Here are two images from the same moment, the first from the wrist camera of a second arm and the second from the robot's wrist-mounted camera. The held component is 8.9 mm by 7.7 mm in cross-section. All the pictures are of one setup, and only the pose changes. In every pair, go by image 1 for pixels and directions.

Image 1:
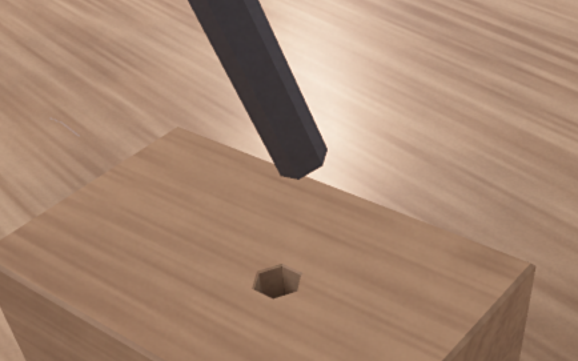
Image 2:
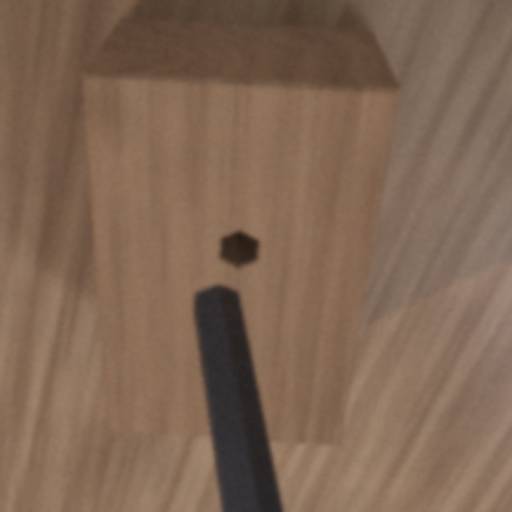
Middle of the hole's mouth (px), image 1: (277, 280)
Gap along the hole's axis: 25.4 mm

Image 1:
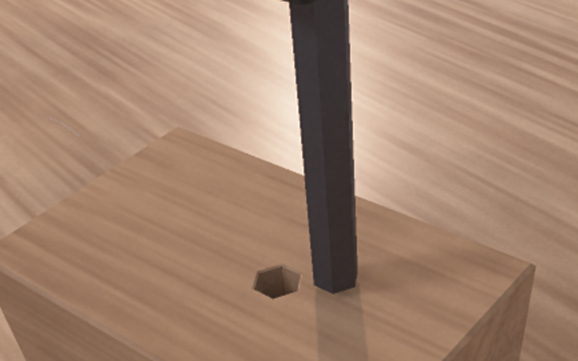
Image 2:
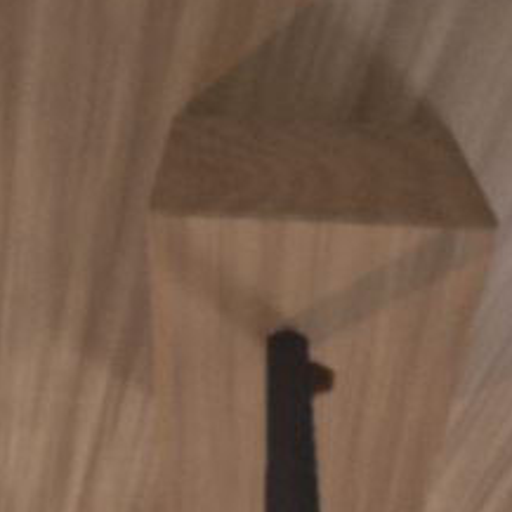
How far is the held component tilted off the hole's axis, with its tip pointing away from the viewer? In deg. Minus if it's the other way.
0.0
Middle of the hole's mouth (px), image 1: (277, 280)
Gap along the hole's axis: 1.1 mm

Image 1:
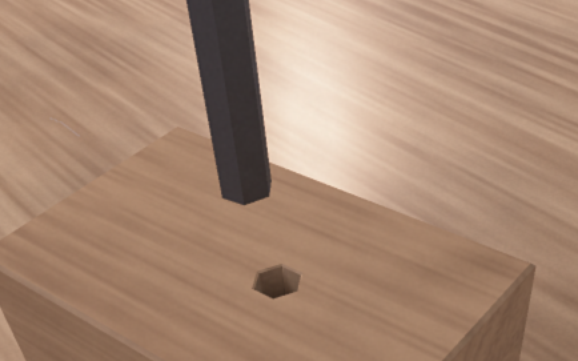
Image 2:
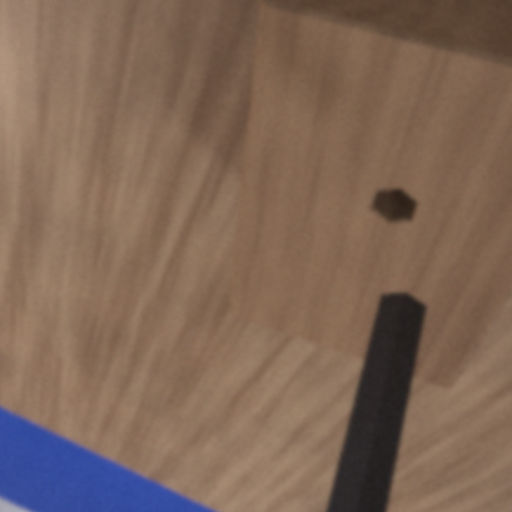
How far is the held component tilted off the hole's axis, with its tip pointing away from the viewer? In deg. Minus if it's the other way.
0.0
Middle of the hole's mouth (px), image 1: (277, 280)
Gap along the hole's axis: 23.6 mm

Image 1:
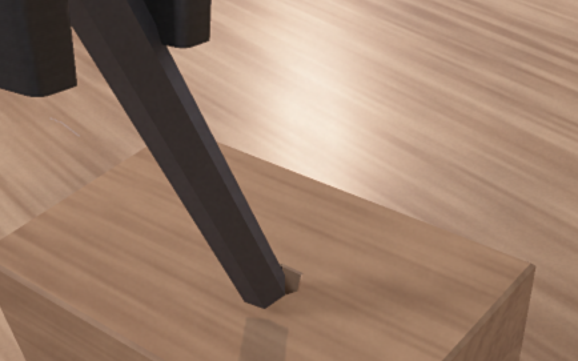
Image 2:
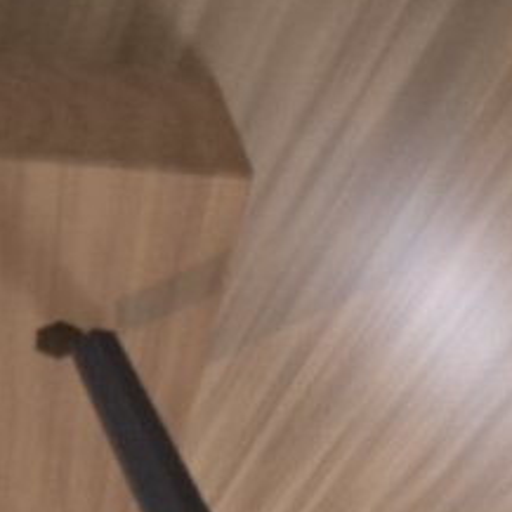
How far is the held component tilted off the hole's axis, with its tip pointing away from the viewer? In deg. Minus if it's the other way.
13.2
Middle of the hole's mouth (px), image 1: (277, 280)
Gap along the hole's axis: 3.2 mm

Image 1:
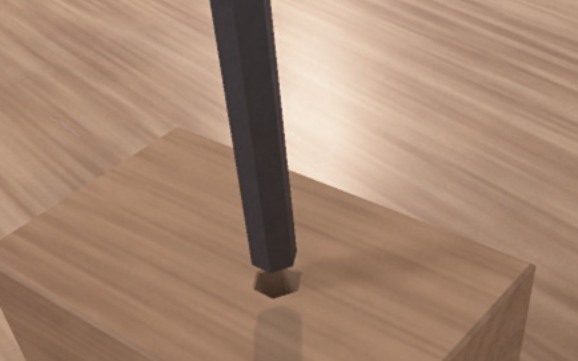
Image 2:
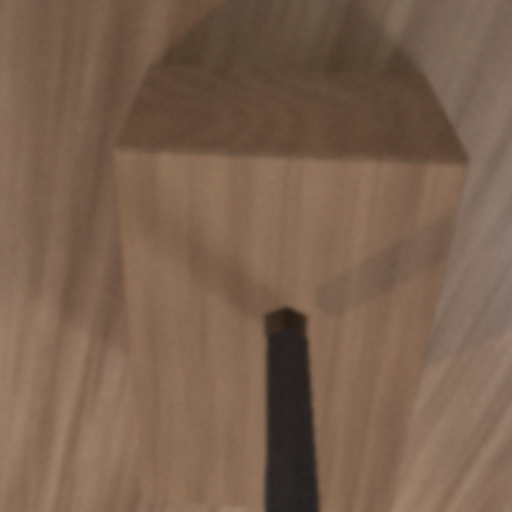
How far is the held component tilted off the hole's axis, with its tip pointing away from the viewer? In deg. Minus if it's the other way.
0.0
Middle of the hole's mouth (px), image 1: (277, 280)
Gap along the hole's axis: 5.5 mm

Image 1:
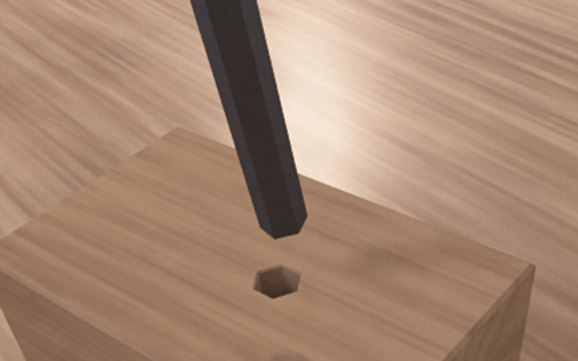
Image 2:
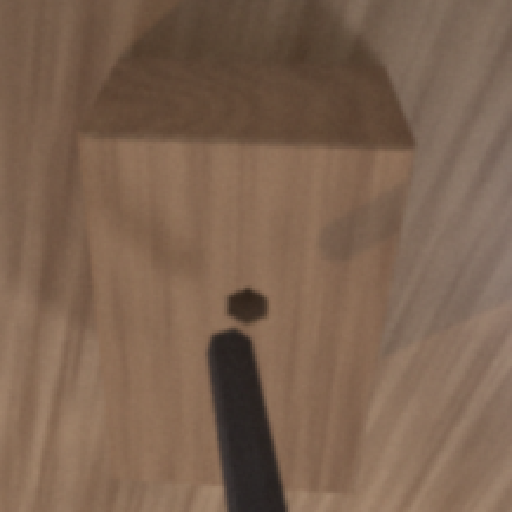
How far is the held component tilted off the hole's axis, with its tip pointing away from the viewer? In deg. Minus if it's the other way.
7.1
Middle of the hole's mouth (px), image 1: (277, 280)
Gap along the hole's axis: 11.7 mm
